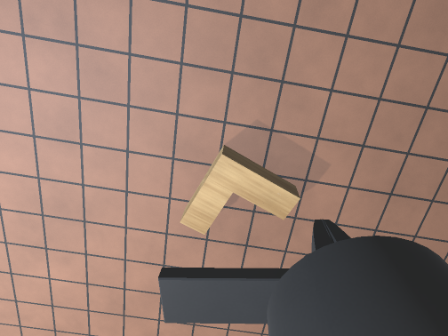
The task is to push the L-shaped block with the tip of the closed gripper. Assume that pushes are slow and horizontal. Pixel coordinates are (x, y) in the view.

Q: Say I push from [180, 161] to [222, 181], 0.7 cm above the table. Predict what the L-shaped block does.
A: It slides along with almost no turn.
